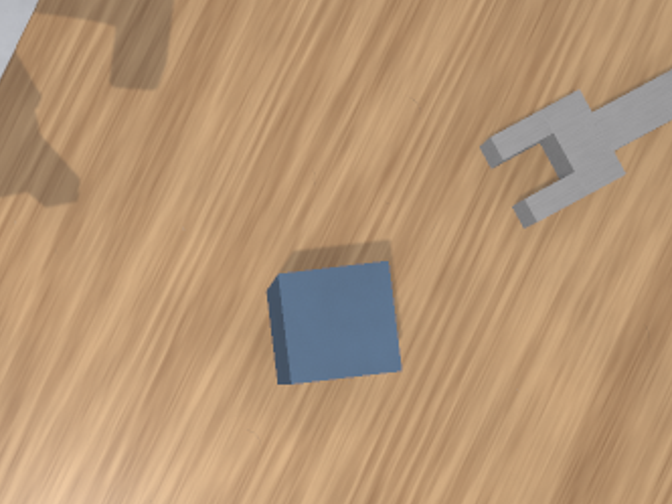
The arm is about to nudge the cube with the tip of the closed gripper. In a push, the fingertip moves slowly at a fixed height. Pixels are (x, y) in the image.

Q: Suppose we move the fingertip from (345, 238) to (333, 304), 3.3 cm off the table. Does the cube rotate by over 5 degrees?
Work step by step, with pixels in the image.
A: In the image, it goes mostly down.
The center of mass is at (328, 327). Projected to the push's height, it's at (332, 326).
The push's line passes through the center of mass.
Pushing down, through the center of mass, slides it with almost no turn.
Answer: No.
